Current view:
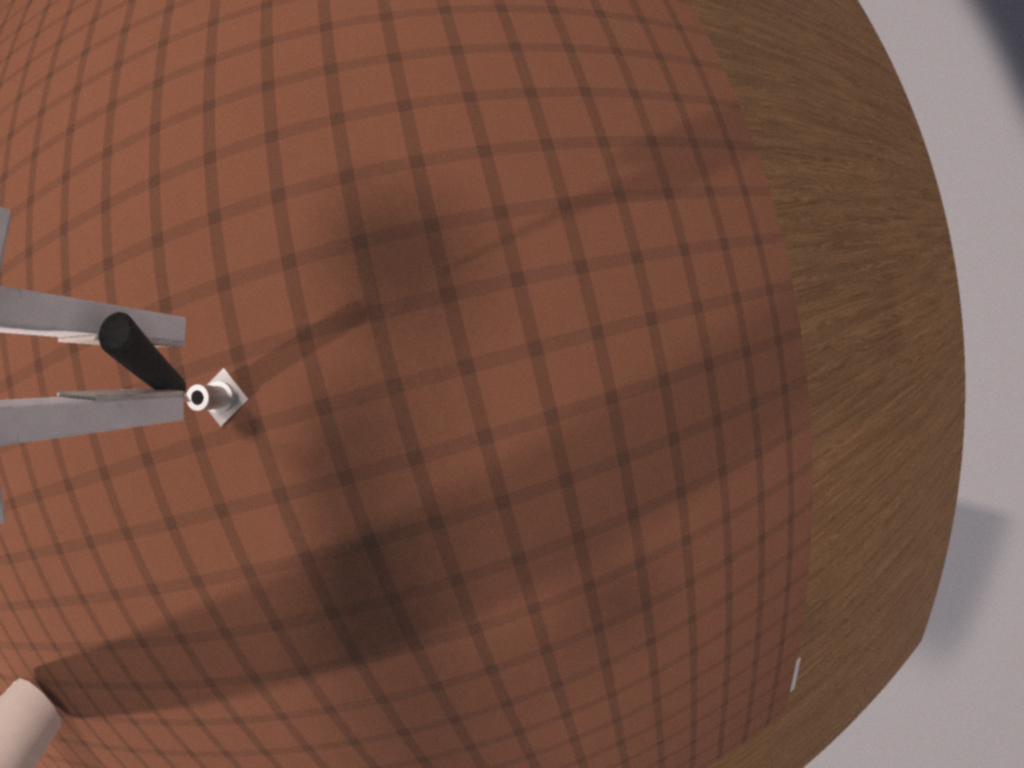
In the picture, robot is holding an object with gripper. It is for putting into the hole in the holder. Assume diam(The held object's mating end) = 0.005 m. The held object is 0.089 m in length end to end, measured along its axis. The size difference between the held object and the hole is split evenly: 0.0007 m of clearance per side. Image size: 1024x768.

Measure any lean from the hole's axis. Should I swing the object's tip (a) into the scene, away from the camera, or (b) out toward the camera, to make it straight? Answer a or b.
b
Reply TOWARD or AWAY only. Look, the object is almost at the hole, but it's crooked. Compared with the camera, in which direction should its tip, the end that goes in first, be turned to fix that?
TOWARD
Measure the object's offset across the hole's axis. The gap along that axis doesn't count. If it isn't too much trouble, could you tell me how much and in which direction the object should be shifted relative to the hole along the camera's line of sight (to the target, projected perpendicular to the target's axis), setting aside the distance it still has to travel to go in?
2.8 mm away from the camera
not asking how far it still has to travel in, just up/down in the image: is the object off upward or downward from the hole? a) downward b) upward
a
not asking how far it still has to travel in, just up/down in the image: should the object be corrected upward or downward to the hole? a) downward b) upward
b
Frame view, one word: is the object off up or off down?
down
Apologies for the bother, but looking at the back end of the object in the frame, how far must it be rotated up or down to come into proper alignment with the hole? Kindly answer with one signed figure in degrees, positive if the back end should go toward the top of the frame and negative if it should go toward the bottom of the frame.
-9°
